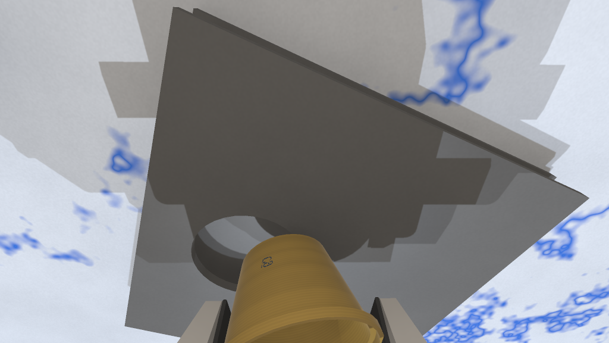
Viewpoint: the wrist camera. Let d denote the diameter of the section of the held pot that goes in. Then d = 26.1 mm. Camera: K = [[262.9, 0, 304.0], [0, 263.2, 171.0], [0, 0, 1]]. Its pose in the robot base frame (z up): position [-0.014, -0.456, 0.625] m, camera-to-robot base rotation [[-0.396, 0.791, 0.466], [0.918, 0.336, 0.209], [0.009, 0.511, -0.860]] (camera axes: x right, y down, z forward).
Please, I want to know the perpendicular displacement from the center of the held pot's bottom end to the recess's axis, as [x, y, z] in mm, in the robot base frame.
[5.6, -10.7, 0.0]

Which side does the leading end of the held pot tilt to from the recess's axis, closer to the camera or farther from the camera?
Closer

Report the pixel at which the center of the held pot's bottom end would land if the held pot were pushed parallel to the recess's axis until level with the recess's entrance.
(285, 256)

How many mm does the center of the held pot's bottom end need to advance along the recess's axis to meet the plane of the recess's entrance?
3 mm

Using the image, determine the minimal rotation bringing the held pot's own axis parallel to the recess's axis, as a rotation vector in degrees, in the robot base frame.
[12, 1, 0]

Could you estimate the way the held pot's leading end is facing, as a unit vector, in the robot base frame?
[0.02, -0.21, -0.98]

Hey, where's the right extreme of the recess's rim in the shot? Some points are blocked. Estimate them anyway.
(303, 264)

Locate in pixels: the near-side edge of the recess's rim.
(252, 216)

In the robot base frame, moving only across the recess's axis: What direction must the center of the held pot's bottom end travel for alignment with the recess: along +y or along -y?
-y

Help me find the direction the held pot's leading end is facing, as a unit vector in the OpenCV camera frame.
[-0.20, -0.56, 0.81]

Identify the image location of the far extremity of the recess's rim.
(245, 293)

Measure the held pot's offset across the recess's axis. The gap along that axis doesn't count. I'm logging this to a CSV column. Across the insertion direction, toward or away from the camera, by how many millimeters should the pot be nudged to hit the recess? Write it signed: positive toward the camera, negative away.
-3

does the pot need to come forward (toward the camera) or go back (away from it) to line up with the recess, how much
back, 3 mm

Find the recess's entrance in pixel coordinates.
(248, 258)

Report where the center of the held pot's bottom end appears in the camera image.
(285, 263)
